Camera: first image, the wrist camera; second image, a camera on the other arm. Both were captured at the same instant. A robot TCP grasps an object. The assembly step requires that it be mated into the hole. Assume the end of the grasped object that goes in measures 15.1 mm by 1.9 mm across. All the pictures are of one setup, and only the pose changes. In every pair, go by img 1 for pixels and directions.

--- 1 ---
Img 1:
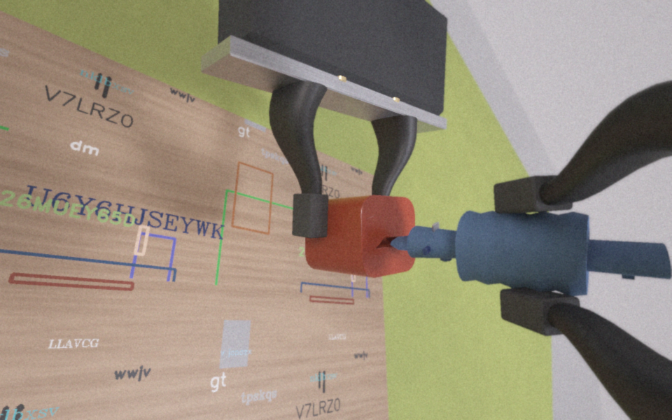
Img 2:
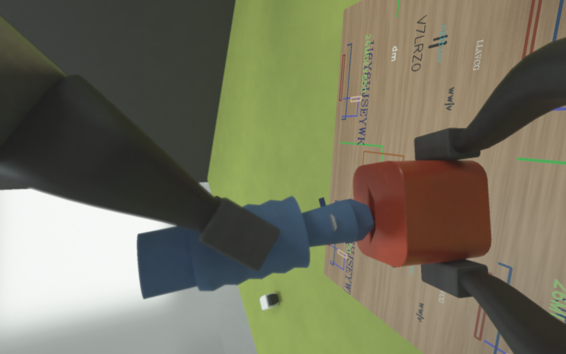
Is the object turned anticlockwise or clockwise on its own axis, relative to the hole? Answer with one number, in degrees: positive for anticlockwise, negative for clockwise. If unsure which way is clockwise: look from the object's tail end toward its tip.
15
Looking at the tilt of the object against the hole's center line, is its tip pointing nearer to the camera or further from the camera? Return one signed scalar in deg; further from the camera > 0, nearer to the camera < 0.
-8
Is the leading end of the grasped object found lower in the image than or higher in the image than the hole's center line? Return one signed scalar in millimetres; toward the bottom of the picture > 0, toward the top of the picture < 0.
-0.7
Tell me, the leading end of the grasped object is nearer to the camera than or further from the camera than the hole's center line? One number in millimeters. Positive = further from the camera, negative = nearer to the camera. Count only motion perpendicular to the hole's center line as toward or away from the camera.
0.1
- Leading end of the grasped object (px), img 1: [395, 240]
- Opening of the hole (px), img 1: [393, 241]

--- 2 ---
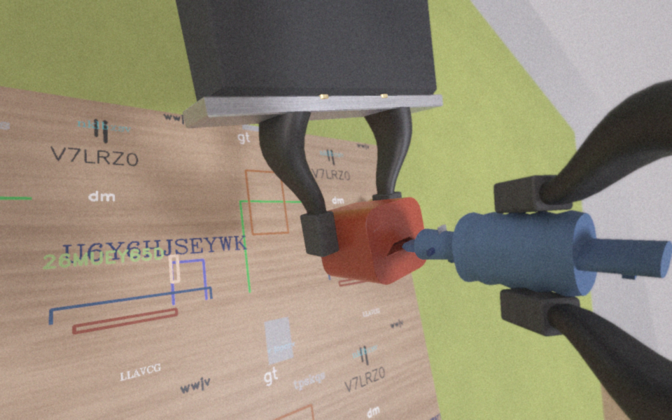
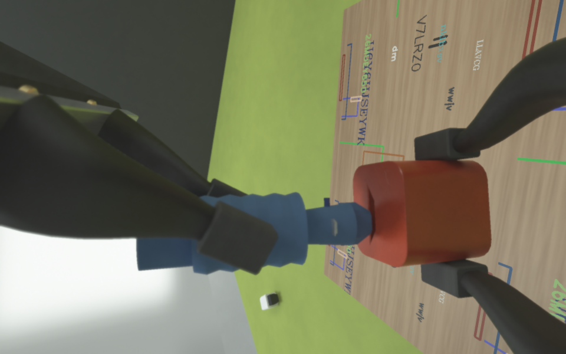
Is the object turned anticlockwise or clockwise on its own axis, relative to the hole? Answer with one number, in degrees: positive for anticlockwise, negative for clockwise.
2
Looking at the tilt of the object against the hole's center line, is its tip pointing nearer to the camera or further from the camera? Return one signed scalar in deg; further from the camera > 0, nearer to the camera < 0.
-1
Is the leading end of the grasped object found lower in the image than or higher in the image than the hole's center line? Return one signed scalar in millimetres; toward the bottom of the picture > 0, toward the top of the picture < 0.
-0.7
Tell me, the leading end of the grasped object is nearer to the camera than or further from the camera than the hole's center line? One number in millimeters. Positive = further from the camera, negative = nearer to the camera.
2.6
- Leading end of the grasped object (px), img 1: [407, 242]
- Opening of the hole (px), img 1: [403, 244]

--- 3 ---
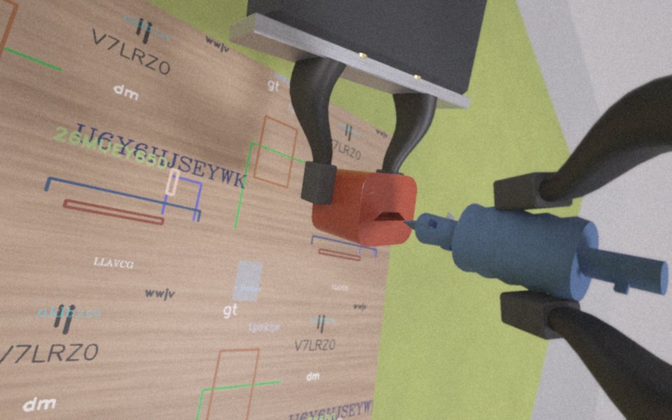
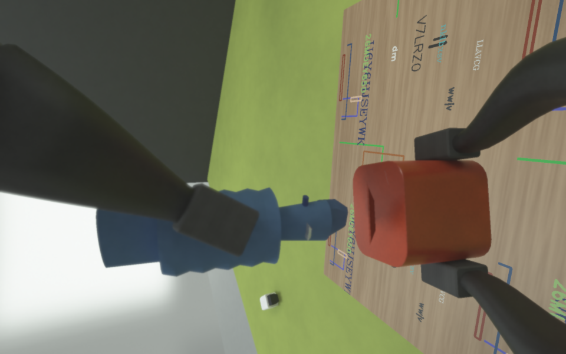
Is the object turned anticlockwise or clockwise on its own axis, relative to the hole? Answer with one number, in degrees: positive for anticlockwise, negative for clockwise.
-24
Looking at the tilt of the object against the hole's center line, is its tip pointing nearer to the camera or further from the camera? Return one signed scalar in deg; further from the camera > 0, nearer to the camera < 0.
-1
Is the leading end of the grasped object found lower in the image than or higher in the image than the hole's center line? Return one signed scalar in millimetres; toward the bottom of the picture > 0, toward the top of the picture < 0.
1.6
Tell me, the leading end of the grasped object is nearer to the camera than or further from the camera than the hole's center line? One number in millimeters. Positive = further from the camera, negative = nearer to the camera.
1.1
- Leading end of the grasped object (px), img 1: [408, 224]
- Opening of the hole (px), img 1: [390, 216]
